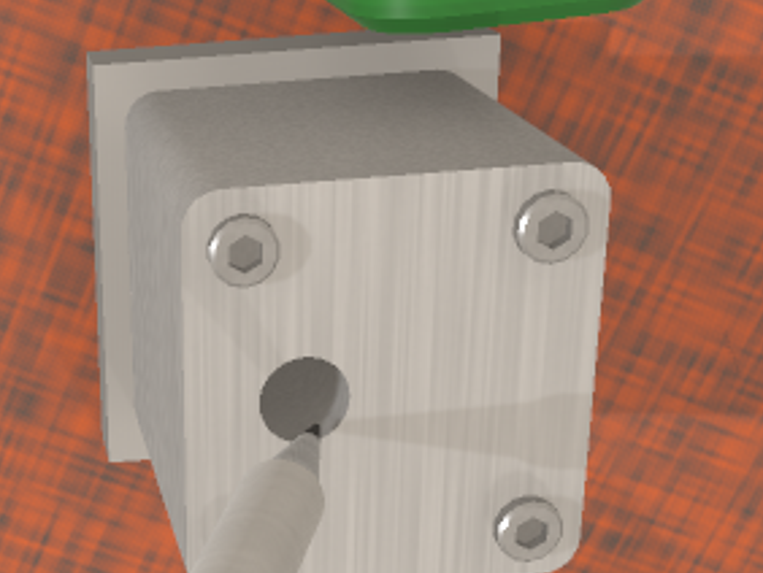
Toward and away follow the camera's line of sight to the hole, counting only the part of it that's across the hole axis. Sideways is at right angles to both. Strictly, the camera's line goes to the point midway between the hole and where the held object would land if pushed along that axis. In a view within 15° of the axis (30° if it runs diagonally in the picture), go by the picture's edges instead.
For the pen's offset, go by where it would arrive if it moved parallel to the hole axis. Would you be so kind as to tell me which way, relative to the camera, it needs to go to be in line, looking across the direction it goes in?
Toward the camera

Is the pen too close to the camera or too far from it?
Too far

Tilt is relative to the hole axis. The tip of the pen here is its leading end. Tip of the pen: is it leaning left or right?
Right.

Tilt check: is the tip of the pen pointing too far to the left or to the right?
right

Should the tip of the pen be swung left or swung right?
It should be swung left.
